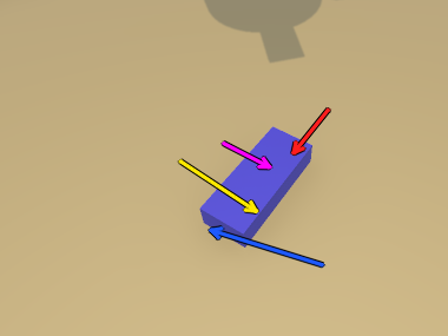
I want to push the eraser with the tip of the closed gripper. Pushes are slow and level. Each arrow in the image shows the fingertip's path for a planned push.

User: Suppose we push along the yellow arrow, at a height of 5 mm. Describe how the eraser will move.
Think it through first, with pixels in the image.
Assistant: The push goes from (180, 161) to (256, 211).
In the image, it goes mostly right.
The center of mass is at (259, 182).
The push's line passes below the center of mass.
Pushing right, below the center of mass, turns it counterclockwise.
Answer: It slides, and turns counterclockwise by about 35° (seen from above).
